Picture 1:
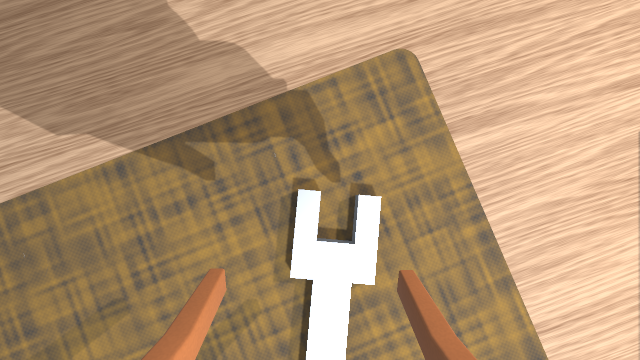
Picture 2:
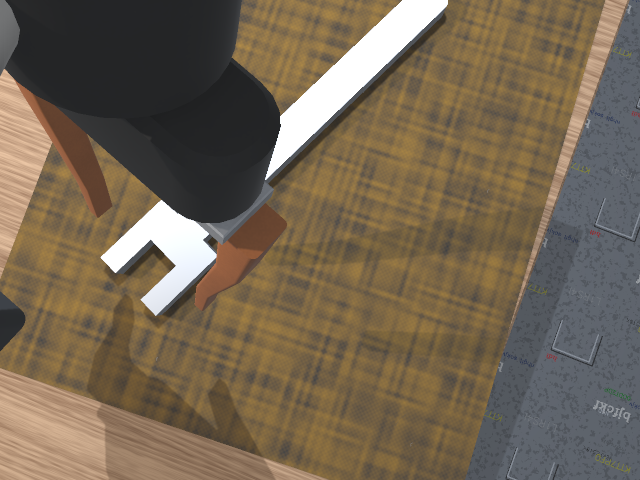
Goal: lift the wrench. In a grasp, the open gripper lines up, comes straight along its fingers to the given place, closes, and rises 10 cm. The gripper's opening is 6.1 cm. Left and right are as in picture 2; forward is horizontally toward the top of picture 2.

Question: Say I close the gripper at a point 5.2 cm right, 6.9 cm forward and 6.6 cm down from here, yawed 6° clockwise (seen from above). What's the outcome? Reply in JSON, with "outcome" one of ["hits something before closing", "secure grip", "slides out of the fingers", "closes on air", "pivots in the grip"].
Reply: {"outcome": "secure grip"}
